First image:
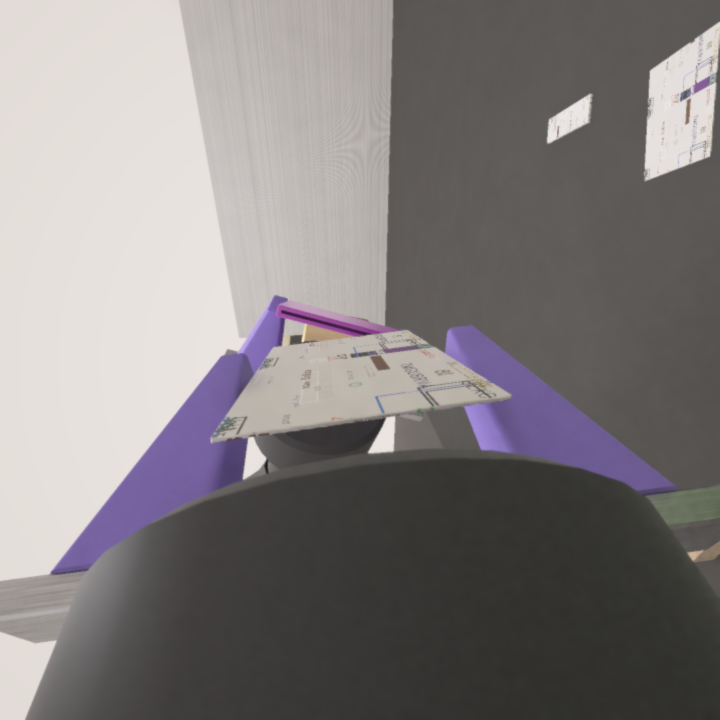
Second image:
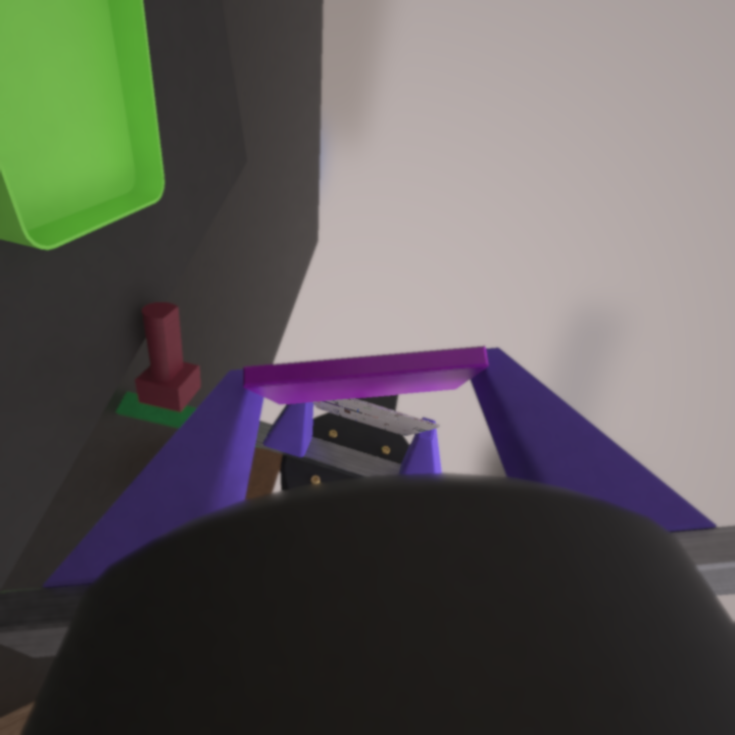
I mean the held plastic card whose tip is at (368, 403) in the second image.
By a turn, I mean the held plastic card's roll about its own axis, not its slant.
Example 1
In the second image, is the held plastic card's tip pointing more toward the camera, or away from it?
Toward

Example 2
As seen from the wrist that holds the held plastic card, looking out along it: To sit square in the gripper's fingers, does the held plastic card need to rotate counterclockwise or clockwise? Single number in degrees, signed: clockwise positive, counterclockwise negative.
0
